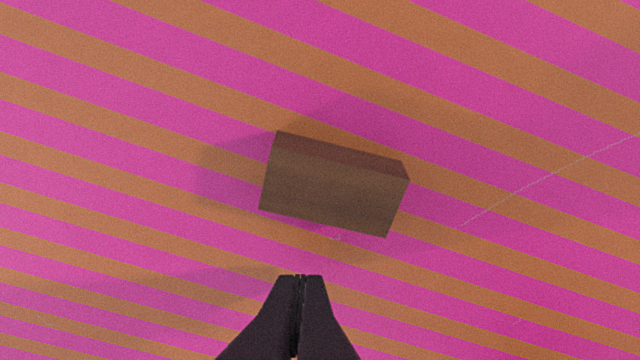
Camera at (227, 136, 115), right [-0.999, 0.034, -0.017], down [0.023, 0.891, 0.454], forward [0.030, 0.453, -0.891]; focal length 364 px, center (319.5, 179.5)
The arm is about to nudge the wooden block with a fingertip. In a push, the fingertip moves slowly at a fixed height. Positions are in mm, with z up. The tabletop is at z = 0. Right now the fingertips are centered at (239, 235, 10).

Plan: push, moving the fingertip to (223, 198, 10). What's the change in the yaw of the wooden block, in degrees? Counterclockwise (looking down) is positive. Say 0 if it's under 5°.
16
